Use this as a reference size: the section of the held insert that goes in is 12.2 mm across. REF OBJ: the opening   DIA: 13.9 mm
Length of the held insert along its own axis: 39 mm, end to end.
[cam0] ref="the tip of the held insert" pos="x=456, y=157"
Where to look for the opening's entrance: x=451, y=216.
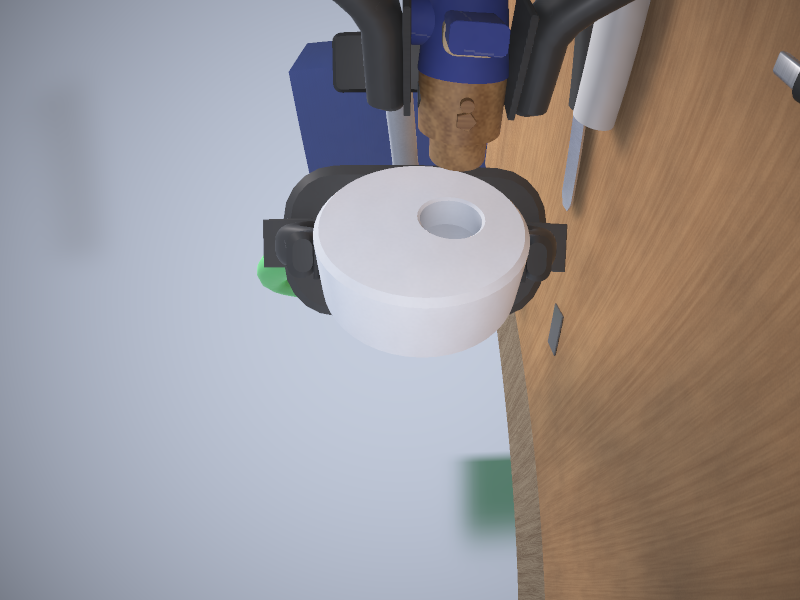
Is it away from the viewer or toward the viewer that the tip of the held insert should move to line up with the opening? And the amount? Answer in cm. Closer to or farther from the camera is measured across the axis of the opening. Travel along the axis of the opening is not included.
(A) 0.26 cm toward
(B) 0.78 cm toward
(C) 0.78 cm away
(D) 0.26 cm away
B
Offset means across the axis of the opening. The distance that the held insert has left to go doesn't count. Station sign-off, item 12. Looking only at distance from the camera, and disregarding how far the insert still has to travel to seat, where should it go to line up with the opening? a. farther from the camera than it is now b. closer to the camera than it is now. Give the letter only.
b
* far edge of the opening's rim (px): x=453, y=198
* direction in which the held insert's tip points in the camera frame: [0.01, 0.65, 0.76]
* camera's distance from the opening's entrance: 9.3 cm
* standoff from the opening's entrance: 1.07 cm
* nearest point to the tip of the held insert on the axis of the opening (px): x=455, y=176
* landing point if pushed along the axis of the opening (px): x=452, y=196
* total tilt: 0°
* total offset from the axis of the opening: 0.78 cm
